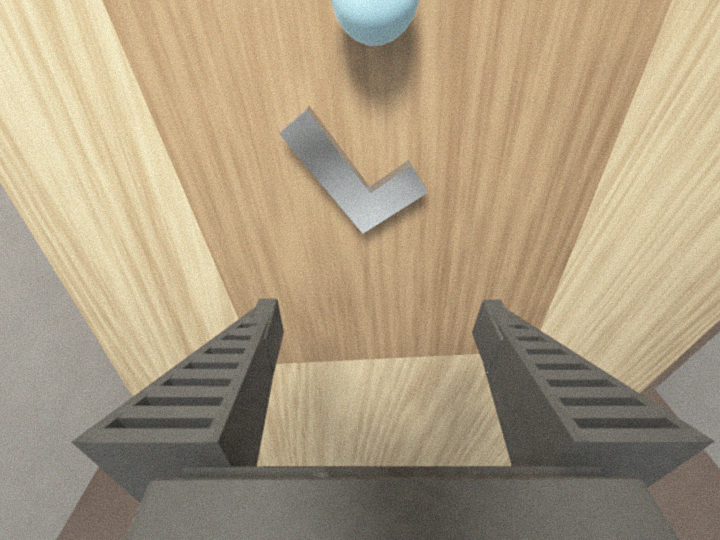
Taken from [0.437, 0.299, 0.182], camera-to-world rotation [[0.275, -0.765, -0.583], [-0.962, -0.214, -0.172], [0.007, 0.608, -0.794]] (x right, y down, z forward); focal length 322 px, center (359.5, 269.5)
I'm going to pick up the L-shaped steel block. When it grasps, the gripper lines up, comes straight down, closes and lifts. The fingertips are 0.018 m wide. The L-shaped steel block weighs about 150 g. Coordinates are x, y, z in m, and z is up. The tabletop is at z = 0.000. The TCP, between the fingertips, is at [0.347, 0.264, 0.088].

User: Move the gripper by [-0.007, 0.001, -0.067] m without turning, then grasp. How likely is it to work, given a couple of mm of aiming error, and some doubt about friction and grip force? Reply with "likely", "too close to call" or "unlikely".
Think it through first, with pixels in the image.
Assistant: Open fingertips: [299, 241] and [435, 242]
Their height above the table: 0.020 m
Way in: clear.
Between the pads: nothing. They close 0.010 m short of it.
Answer: unlikely

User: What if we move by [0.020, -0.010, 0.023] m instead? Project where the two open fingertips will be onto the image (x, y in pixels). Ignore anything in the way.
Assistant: [306, 330] and [552, 331]

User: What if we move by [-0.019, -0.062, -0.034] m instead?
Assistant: [398, 315] and [540, 316]

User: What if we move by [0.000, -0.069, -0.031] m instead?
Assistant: [424, 299] and [576, 300]

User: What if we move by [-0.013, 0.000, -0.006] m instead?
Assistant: [280, 325] and [459, 325]
